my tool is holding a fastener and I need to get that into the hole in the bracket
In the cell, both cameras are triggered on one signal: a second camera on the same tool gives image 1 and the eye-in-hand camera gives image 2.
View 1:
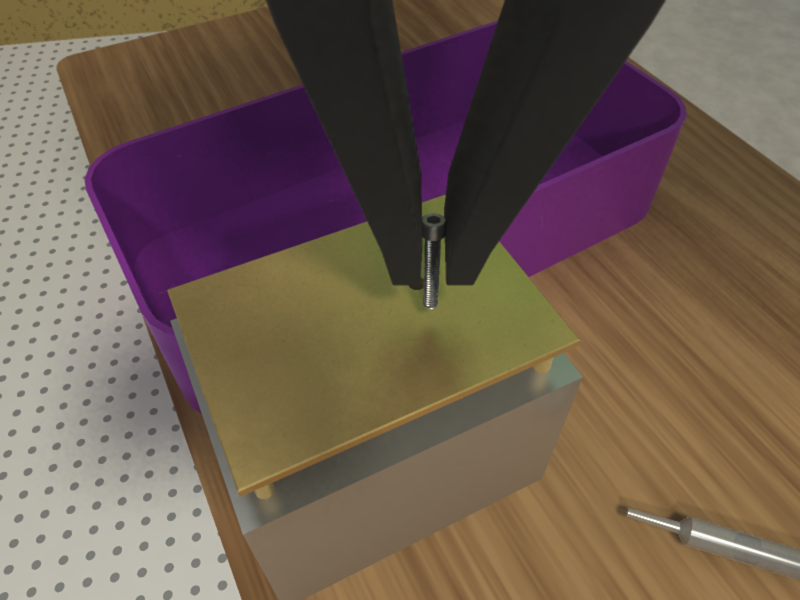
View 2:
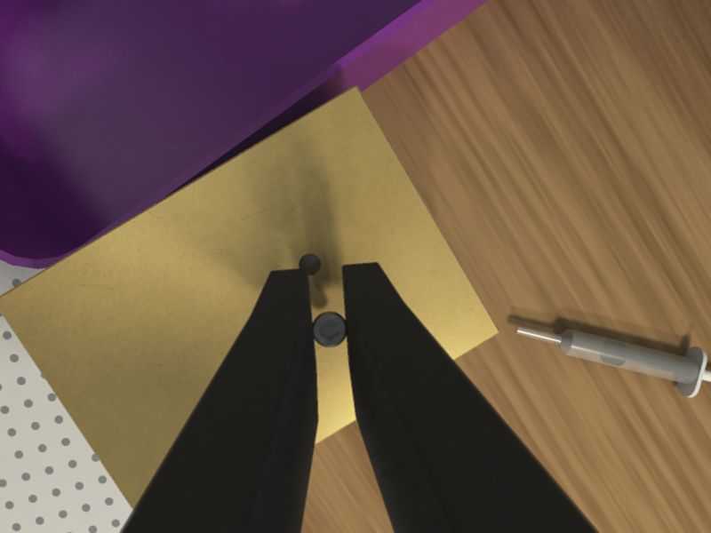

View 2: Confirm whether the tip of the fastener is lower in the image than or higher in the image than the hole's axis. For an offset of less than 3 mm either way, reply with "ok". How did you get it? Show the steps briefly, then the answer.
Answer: Leading end at [329, 324], hole at [309, 264]
Gap along the axis ≈ 6.7 mm
Pushed straight in, it lands at [328, 319]
Its miss has a component of 55.1 px down in the image
Scale that way ≈ 4.35 px/mm
Offset = 55.1 / 4.35 = 12.7 mm
=> Lower
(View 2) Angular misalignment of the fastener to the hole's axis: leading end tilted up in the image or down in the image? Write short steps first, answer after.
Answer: Leading end at [329, 324]
20 mm back along its center line: [329, 327]
If it were straight, that would be at [330, 342]
The difference has a component of 14.7 px up in the image
At about 5.4 px/mm, that's 14.7 / 5.4 = 2.7 mm
Its tail end leans asin(2.7 / 20) = 8° that way, so its leading end points down in the image
=> Down
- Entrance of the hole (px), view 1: [416, 283]
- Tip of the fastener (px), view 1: [430, 304]
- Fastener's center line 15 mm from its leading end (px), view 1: [432, 260]
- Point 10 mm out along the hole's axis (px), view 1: [417, 259]
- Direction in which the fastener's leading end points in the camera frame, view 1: [0.00, 0.73, 0.68]
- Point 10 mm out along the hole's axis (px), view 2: [308, 267]
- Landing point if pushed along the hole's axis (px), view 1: [429, 319]
